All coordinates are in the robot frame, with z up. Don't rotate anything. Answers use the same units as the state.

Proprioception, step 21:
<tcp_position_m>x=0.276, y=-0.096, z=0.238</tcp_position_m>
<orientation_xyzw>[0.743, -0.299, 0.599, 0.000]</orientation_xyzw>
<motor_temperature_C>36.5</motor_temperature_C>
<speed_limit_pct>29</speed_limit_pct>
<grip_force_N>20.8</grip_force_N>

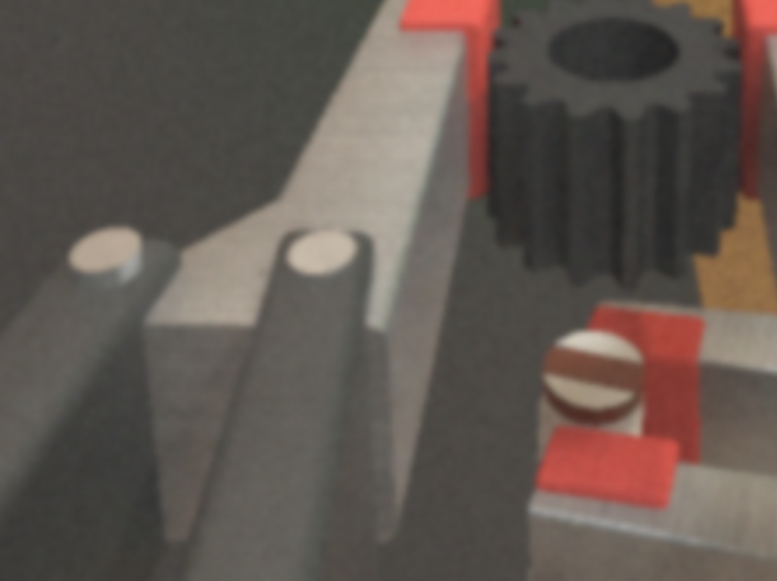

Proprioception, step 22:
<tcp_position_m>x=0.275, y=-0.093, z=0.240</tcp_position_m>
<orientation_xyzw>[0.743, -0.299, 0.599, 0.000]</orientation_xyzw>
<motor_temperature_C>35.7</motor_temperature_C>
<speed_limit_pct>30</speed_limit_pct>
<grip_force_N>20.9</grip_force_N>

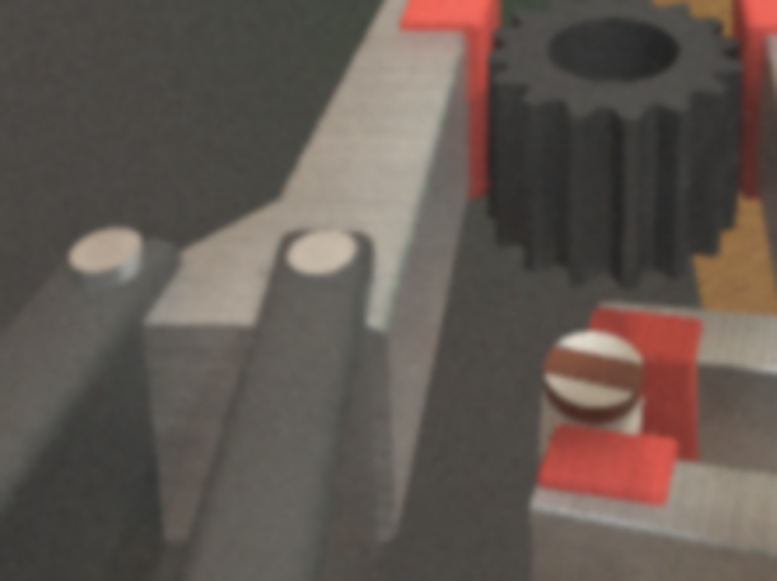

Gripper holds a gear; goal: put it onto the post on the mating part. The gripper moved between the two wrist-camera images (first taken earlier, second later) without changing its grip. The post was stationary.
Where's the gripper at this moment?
x=0.275, y=-0.093, z=0.240

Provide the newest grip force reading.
20.9 N
